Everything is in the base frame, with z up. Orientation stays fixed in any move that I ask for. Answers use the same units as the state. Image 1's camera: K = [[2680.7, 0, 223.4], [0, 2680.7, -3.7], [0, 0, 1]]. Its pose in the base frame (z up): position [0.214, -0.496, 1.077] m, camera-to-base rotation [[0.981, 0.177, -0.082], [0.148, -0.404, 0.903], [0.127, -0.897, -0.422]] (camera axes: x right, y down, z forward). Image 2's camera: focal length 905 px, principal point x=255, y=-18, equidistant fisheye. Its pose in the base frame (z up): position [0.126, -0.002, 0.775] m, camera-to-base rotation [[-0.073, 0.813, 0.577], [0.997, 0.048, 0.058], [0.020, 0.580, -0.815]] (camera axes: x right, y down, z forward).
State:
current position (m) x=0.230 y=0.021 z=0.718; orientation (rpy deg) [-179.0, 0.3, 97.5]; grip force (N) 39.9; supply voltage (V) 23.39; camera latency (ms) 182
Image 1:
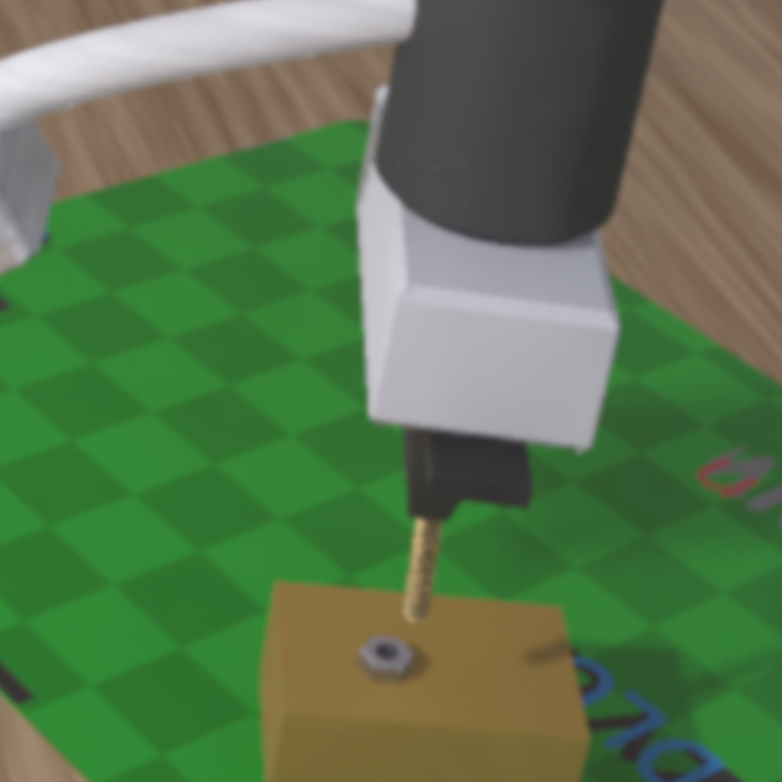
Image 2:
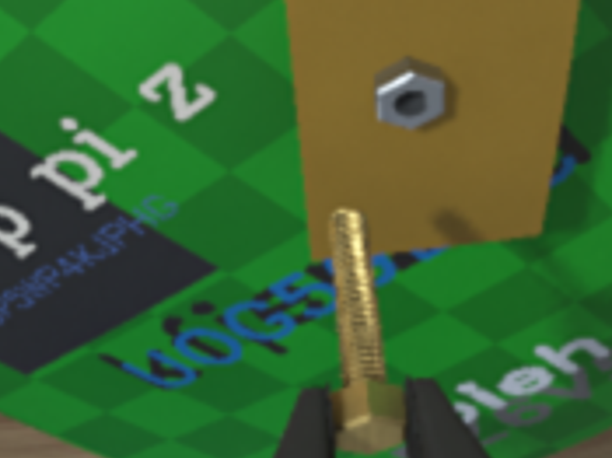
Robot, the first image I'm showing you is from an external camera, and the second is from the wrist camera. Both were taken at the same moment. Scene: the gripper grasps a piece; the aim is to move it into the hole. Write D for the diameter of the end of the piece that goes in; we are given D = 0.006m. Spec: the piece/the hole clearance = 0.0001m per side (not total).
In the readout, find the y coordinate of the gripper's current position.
0.021 m
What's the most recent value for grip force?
39.9 N
